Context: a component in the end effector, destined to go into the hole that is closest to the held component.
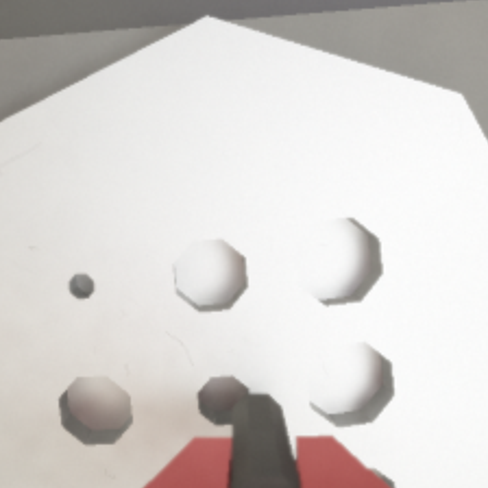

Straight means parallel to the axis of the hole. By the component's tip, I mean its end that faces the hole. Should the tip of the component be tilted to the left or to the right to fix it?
The tip should be tilted to the left.

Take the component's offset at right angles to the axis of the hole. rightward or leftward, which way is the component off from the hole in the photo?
rightward

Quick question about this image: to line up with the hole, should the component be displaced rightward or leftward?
It should be displaced leftward.

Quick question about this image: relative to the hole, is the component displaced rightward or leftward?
It's displaced rightward.

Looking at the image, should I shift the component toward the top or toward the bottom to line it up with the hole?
Shift it toward the top of the image.

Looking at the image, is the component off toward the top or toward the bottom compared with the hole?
It's off toward the bottom of the image.

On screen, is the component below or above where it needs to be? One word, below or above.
below
